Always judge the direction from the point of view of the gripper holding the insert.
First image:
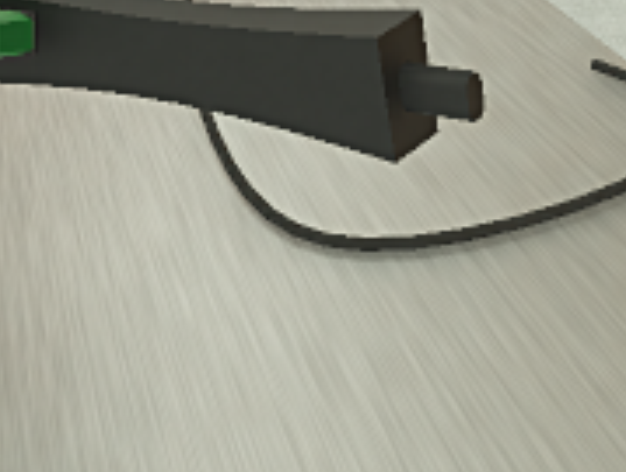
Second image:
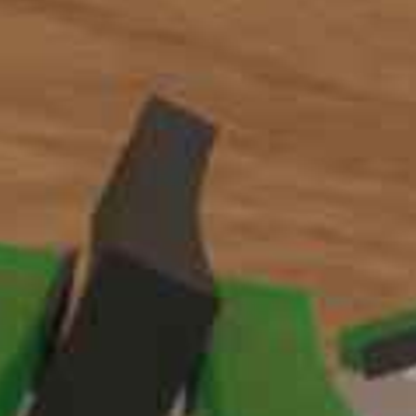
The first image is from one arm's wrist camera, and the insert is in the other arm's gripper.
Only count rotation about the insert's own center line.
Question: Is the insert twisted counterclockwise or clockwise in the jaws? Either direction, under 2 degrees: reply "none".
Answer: Clockwise
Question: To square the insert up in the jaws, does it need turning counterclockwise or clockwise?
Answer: Counterclockwise
